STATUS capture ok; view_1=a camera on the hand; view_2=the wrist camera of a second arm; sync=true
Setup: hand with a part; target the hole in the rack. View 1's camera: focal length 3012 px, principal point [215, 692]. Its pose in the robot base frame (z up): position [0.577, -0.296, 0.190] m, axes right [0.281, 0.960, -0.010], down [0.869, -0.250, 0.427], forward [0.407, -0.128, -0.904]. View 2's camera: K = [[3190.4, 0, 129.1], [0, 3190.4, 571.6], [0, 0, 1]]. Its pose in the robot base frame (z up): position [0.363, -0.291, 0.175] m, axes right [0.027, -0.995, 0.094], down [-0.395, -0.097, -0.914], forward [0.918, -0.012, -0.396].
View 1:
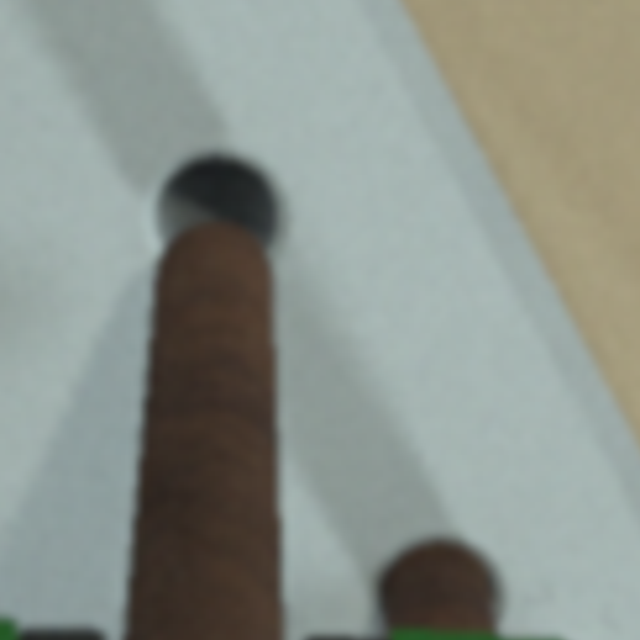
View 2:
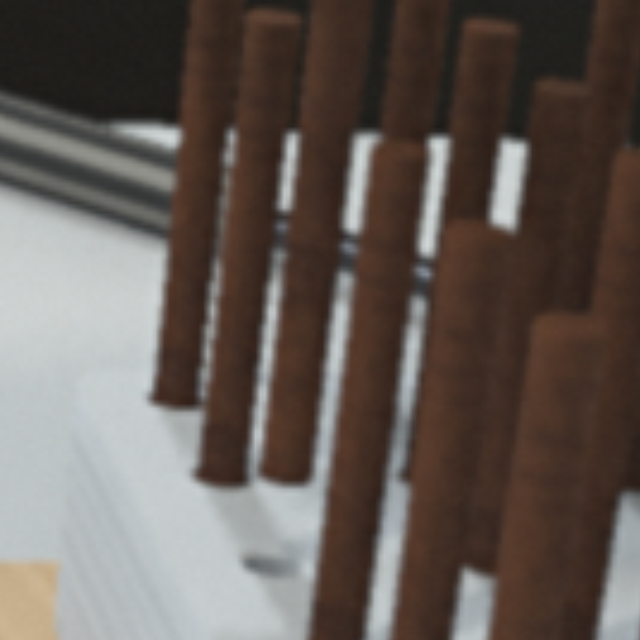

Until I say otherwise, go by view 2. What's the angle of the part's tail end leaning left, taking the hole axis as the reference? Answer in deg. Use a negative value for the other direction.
+0.1

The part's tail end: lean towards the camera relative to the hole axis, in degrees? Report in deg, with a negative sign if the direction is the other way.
0.0

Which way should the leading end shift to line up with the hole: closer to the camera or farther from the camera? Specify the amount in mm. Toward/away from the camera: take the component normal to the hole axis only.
closer, 0.1 mm
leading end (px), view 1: [213, 280]
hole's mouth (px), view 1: [216, 219]
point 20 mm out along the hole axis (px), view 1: [211, 385]
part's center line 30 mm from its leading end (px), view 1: [205, 593]
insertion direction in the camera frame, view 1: [0.01, -0.43, 0.90]
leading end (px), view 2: [285, 476]
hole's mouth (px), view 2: [274, 563]
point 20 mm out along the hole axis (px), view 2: [301, 339]
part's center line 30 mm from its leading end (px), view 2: [328, 126]
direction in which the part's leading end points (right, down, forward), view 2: [-0.09, 0.91, 0.40]
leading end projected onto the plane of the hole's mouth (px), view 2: [275, 563]
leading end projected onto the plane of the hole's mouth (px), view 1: [215, 221]
